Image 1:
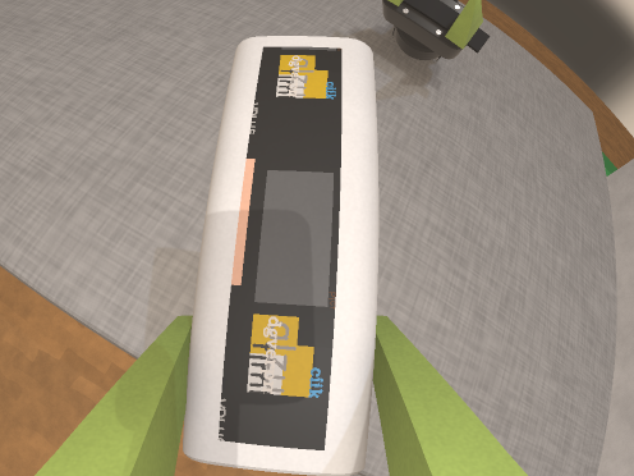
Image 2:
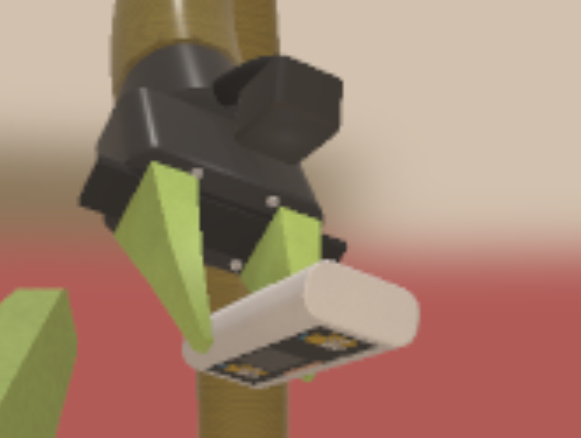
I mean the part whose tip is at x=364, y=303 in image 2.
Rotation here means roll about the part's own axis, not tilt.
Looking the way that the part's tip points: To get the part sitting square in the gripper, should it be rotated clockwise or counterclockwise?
clockwise
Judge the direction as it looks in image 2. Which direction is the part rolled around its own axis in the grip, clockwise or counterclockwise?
clockwise
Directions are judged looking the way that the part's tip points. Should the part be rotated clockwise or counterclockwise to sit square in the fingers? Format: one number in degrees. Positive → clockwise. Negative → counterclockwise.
4
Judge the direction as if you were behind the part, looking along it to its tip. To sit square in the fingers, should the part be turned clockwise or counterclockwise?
clockwise
